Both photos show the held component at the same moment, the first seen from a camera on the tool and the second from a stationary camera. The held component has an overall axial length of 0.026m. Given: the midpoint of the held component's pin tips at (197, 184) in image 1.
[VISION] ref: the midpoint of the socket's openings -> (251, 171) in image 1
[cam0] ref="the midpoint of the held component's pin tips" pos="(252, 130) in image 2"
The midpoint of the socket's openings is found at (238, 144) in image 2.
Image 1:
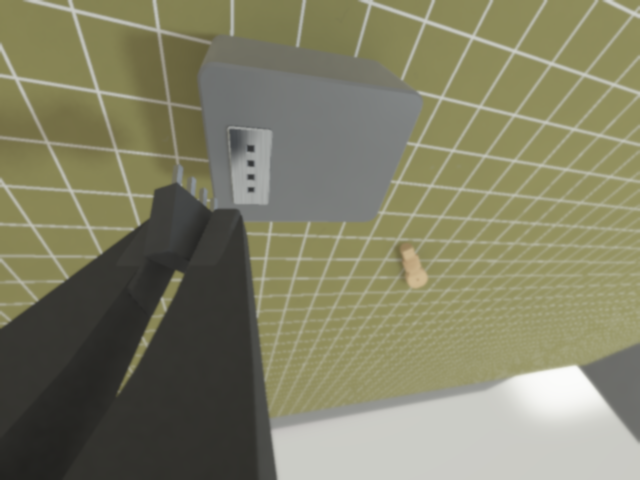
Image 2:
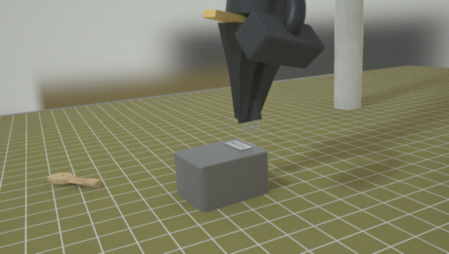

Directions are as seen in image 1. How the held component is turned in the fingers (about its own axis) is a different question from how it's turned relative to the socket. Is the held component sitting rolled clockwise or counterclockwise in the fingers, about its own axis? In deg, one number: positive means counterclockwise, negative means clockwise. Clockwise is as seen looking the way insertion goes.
15
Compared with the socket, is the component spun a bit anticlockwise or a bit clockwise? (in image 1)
anticlockwise
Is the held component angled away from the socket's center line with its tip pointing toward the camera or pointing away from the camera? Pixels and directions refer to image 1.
Toward
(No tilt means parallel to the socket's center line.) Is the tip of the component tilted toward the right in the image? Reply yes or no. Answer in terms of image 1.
no
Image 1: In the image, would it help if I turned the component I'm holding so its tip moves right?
Yes
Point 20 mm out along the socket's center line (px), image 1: (251, 209)
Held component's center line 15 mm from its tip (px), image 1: (194, 229)
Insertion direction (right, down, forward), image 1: [-0.19, -0.71, 0.67]
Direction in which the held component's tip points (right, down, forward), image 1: [-0.15, -0.87, 0.46]
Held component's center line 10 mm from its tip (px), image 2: (249, 119)
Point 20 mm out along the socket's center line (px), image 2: (237, 122)
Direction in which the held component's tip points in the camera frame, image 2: [0.21, 0.98, 0.01]
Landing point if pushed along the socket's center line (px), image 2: (252, 142)
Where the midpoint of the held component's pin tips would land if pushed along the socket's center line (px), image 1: (202, 164)
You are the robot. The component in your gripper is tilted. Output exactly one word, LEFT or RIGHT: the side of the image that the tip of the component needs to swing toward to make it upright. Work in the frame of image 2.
LEFT
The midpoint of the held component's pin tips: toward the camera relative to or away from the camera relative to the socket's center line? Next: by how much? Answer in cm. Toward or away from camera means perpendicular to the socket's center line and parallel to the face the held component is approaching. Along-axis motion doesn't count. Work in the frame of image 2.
0.69 cm away
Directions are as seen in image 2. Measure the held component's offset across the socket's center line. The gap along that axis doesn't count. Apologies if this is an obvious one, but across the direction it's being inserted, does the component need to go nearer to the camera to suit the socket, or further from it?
nearer
